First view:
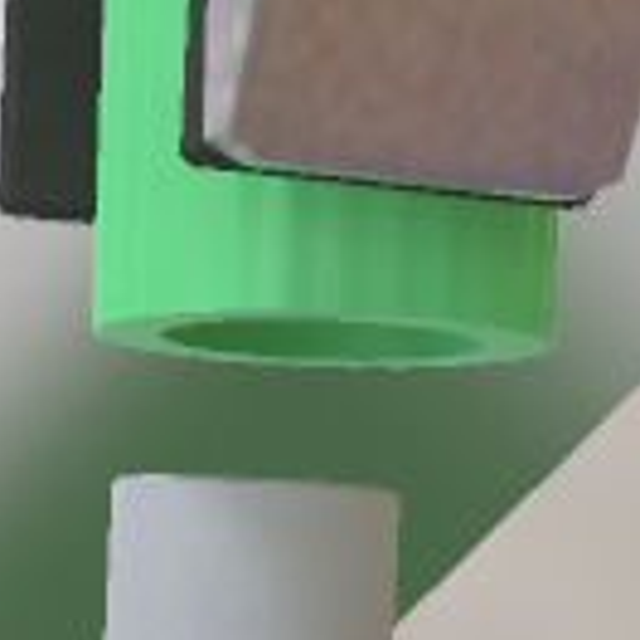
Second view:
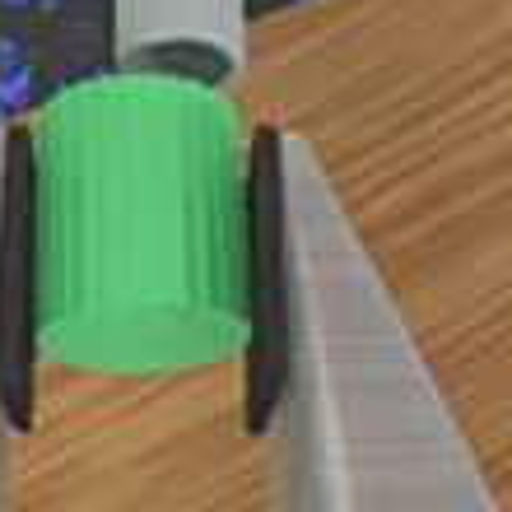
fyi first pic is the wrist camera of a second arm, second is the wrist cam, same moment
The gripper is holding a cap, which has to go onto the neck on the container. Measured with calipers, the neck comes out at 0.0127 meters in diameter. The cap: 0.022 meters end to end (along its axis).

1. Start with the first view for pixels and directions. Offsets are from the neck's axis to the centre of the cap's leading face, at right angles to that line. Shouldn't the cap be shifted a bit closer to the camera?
No

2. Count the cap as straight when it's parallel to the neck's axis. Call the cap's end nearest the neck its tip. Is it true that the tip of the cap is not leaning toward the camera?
No

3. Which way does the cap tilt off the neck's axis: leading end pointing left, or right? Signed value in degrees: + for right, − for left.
0.7

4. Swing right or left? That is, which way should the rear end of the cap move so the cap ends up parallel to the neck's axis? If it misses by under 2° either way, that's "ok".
ok

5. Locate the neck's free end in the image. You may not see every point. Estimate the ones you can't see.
(256, 484)

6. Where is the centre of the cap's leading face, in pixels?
(321, 341)

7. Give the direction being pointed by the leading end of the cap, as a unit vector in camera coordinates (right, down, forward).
[-0.04, 1.00, -0.02]

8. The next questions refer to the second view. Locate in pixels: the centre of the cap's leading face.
(136, 125)

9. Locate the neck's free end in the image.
(181, 68)

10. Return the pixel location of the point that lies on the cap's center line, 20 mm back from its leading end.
(143, 321)

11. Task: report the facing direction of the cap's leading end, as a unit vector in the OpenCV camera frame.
[-0.03, -0.89, 0.46]

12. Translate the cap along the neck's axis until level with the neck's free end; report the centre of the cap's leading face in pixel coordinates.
(136, 72)

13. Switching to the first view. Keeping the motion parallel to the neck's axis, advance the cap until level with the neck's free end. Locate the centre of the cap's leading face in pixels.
(315, 483)

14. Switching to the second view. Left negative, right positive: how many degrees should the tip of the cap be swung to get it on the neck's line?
1.7°

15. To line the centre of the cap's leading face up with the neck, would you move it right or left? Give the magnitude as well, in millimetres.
Right, 4 mm

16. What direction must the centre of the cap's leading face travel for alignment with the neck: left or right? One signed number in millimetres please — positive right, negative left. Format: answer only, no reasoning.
4
